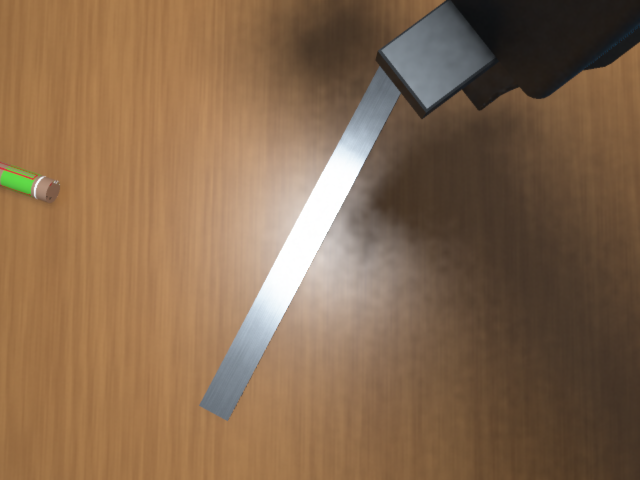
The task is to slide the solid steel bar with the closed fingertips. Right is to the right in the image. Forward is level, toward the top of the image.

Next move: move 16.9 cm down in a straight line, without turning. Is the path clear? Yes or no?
No
